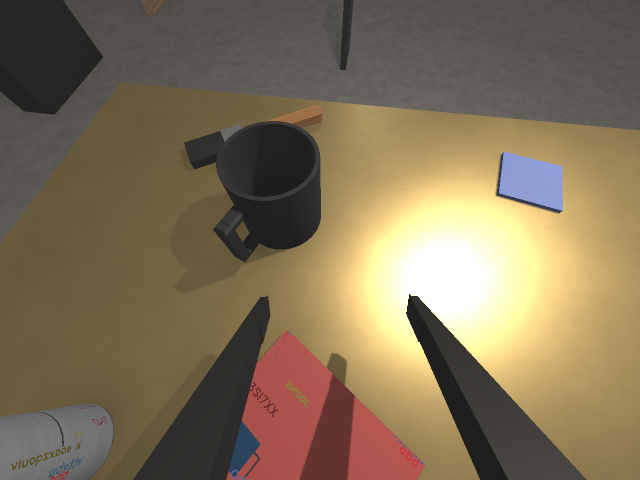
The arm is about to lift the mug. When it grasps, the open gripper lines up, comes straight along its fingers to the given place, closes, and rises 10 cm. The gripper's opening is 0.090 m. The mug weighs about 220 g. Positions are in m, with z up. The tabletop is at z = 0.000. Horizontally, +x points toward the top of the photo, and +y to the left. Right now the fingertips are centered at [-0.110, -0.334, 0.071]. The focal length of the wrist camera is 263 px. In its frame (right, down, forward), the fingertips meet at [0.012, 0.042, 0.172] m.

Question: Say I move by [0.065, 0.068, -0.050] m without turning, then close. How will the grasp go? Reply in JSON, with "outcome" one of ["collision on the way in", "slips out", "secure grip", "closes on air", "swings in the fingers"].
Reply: {"outcome": "secure grip"}
